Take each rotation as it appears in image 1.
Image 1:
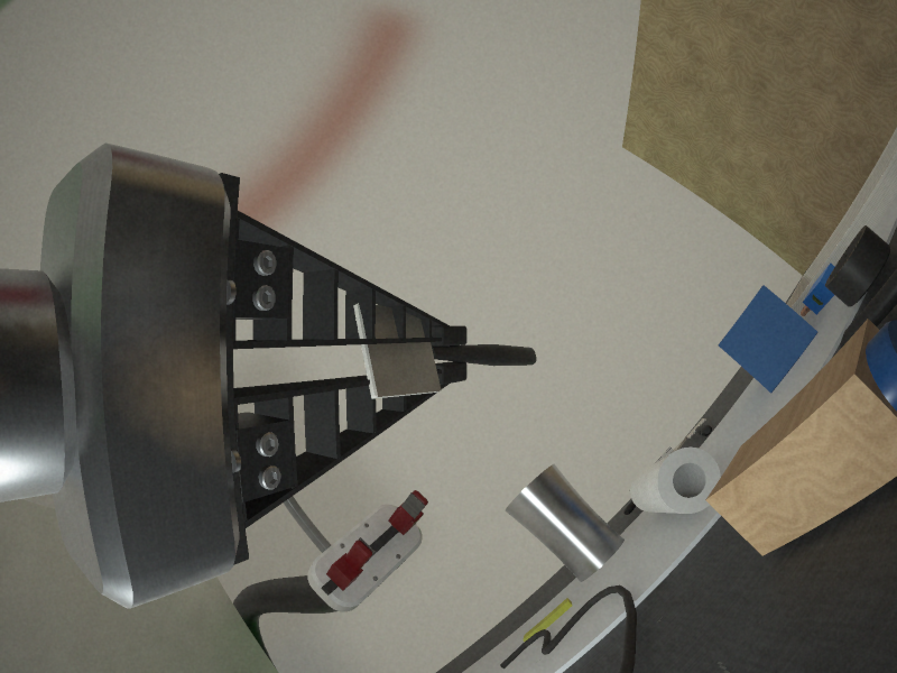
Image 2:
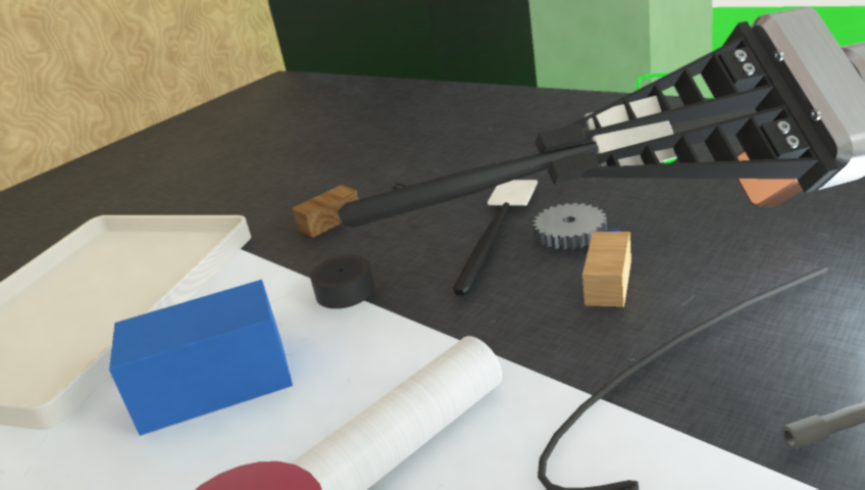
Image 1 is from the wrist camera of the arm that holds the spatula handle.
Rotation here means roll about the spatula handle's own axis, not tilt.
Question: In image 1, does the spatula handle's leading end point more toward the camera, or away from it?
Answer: Away

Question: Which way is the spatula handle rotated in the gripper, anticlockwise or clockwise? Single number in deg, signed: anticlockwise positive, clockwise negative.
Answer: 16

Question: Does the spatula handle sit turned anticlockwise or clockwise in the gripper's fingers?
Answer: Anticlockwise
